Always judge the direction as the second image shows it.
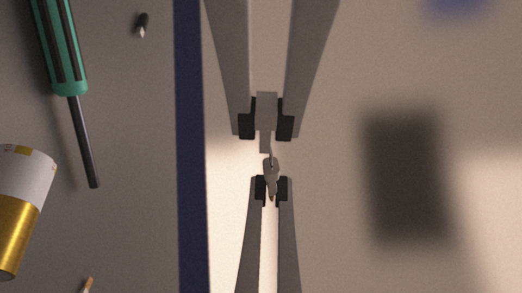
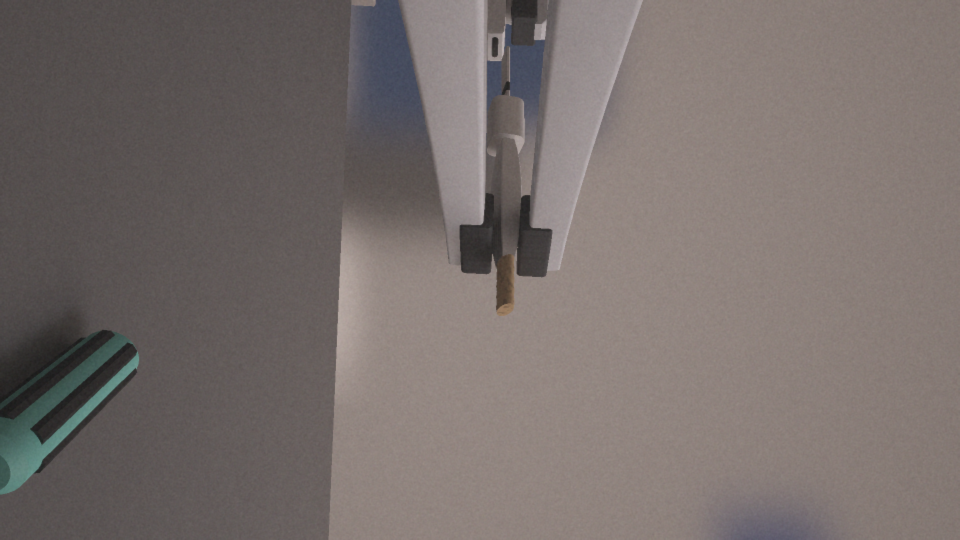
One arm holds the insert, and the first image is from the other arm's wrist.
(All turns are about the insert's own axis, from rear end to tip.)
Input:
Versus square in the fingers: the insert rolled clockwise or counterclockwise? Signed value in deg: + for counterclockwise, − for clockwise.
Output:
-14
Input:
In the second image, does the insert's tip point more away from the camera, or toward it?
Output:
Away
